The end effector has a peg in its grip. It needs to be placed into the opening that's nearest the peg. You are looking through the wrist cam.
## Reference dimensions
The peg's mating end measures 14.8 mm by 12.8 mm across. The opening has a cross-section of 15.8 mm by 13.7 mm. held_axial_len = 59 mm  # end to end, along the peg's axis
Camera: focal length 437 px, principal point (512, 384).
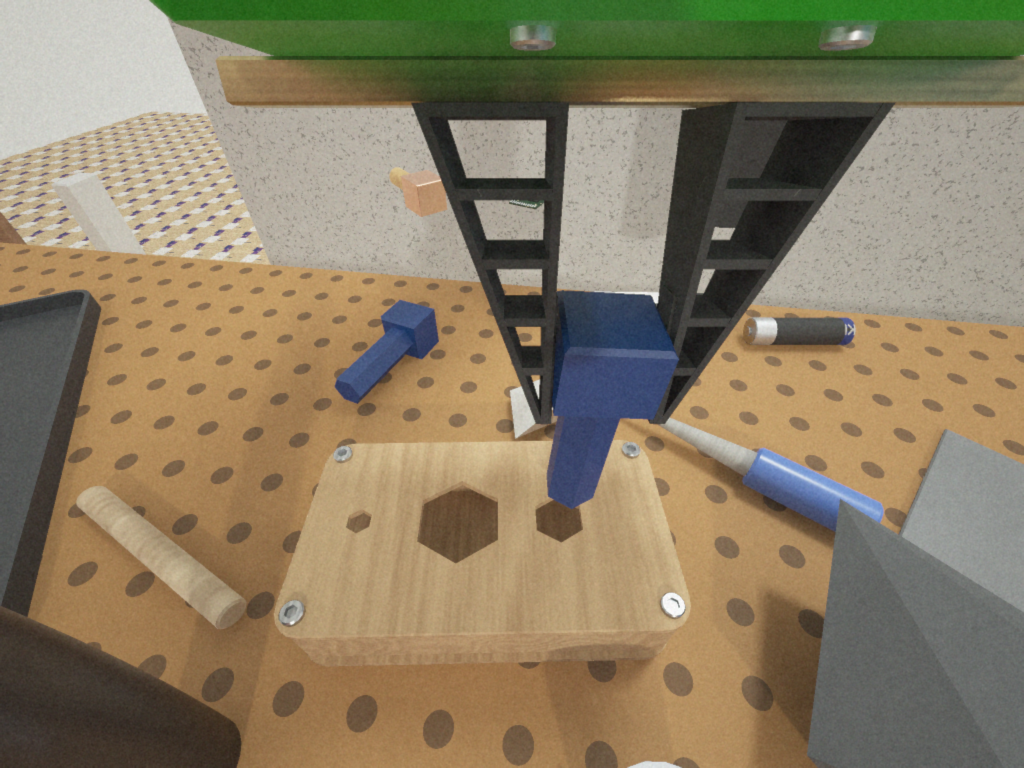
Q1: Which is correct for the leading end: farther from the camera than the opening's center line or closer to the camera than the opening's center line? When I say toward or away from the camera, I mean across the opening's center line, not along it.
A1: Farther
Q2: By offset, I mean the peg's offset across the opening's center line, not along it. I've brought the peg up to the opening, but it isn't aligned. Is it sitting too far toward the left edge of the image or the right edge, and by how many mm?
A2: The right edge, 1.6 mm
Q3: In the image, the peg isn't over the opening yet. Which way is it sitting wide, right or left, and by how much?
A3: Right, 1.6 mm
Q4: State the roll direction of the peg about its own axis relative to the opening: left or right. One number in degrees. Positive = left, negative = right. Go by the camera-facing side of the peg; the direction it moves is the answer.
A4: 1
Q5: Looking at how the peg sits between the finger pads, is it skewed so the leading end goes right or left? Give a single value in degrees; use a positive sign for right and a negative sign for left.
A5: -3
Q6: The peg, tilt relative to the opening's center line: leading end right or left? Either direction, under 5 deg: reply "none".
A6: none
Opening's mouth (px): (558, 517)
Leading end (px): (569, 486)
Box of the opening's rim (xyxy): [535, 495, 582, 541]
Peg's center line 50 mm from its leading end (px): (604, 354)
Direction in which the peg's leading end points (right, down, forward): [-0.06, 0.72, 0.69]
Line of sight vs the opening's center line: 30 deg
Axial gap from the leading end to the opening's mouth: 11.0 mm
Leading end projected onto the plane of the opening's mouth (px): (565, 506)
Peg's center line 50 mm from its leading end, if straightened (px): (590, 353)
